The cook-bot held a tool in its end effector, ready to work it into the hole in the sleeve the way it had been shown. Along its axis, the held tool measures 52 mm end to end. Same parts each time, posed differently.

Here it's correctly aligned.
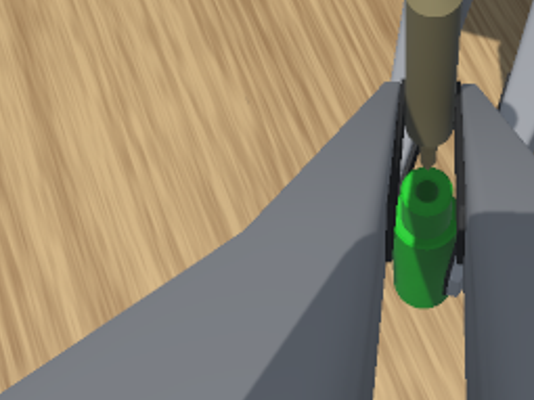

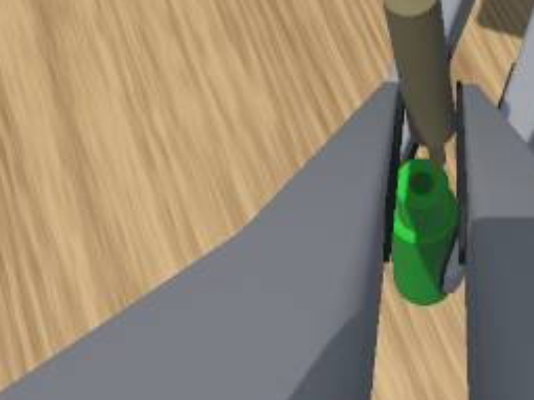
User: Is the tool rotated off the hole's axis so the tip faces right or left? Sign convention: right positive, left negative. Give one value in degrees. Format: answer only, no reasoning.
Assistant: 4
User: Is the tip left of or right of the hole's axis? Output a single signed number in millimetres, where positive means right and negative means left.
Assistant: 2.7
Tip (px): (439, 169)

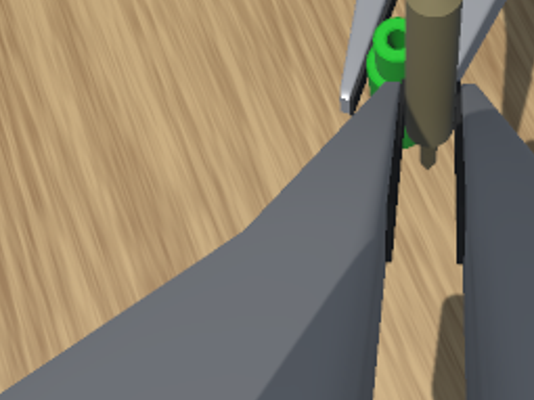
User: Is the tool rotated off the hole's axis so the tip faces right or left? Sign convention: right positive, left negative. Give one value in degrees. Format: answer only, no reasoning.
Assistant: -1
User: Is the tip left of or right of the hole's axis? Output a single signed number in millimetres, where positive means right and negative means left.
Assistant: 4.2
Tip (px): (427, 169)

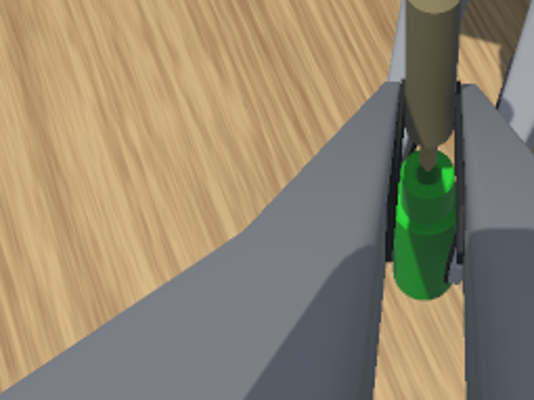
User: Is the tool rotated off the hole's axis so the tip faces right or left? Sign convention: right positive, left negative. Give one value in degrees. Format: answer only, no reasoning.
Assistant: 0
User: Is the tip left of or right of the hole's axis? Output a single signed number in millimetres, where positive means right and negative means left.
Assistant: 0.0
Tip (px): (427, 170)

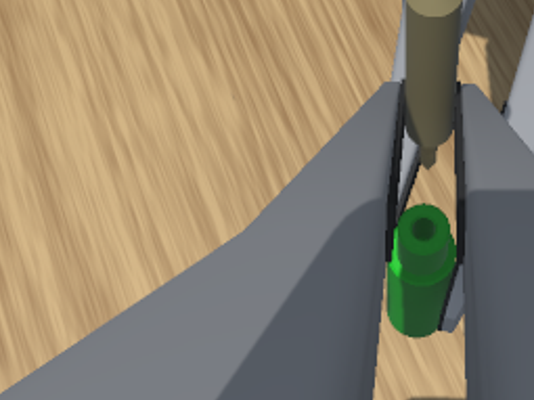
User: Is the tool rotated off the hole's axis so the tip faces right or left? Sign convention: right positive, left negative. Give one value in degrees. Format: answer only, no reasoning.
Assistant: 1
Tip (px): (427, 169)

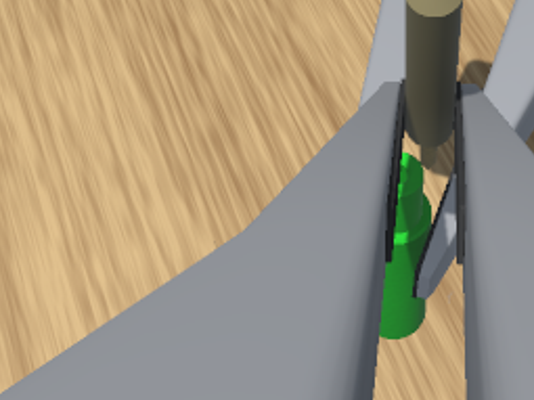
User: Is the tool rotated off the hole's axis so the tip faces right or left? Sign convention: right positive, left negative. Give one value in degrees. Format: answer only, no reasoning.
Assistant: 1
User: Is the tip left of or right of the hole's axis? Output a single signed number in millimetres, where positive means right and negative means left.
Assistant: 4.5
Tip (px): (427, 169)

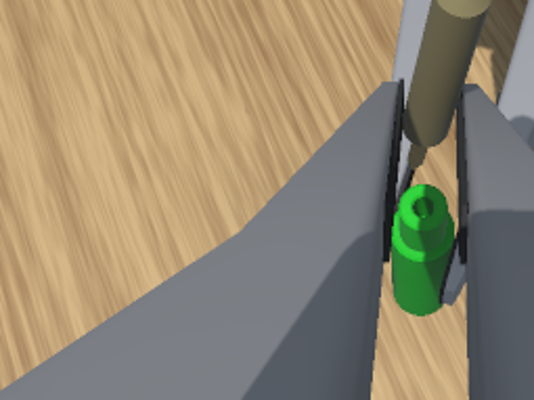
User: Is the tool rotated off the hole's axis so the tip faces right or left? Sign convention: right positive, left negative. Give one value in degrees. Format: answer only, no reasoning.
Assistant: -6
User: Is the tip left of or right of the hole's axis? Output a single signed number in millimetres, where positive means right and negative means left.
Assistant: -1.7
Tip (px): (412, 169)

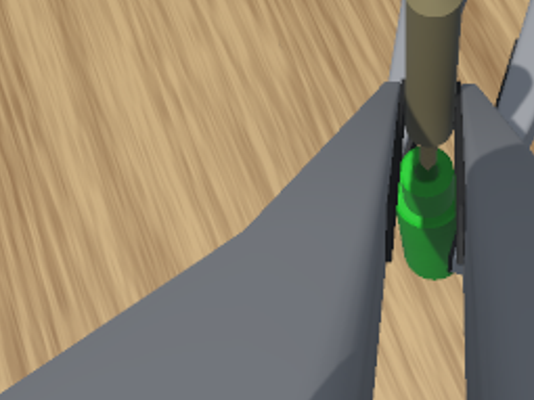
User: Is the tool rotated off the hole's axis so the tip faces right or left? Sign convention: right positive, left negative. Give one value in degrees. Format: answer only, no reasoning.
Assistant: -3
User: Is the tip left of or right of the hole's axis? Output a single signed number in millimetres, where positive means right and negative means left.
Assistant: 0.2
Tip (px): (427, 169)
